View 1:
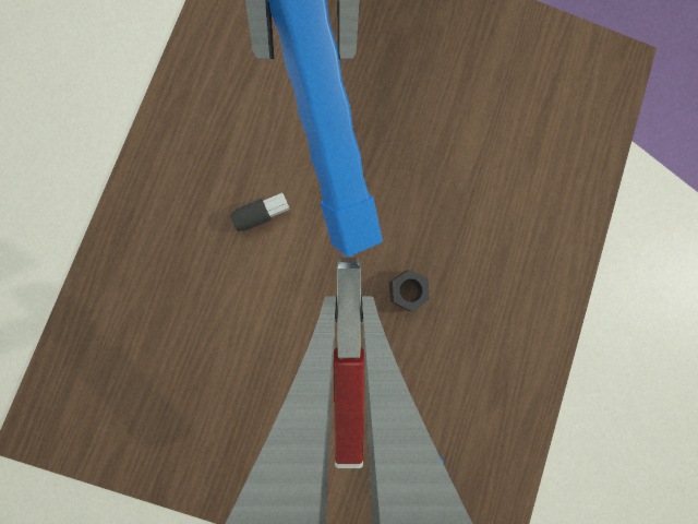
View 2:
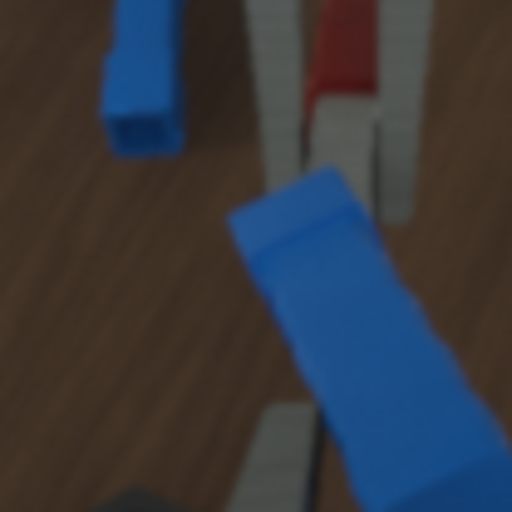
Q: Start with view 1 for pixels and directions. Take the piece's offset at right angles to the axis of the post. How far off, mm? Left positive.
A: -3.2 mm
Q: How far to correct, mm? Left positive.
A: 3.2 mm
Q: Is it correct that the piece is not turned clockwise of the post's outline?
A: Yes
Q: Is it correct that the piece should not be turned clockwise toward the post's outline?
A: No
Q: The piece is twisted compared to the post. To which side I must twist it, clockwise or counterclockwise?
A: Clockwise
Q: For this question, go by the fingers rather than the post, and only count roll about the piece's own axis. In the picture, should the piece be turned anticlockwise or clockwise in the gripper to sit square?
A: clockwise
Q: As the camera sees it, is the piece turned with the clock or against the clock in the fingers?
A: against
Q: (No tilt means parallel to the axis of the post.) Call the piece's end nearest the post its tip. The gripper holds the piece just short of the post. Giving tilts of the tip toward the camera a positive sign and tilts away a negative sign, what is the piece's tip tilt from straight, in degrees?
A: -9°
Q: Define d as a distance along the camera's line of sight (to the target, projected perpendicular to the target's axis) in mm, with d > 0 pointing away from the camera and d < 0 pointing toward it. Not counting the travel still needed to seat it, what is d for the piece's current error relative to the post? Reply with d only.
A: -4.6
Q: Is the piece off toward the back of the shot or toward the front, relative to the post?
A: Toward the front
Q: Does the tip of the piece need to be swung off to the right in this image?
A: No.
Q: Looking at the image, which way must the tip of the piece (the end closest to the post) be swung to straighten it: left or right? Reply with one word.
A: left
